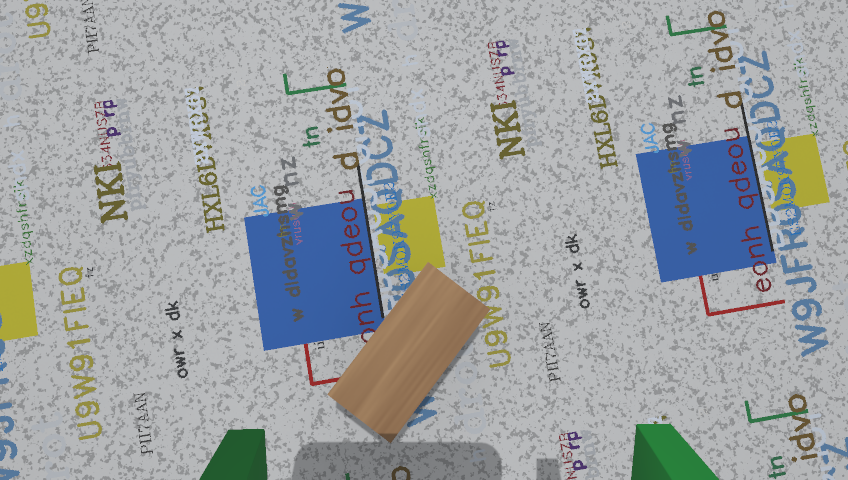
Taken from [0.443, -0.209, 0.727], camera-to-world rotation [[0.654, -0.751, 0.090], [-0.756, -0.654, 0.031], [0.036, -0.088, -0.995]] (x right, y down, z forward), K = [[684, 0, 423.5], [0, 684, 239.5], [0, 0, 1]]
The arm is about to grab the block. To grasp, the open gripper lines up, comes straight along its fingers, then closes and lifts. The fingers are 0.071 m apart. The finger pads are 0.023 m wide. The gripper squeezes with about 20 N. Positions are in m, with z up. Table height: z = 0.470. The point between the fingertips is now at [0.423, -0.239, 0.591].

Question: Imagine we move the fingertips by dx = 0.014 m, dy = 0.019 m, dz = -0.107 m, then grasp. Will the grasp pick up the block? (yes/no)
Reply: yes
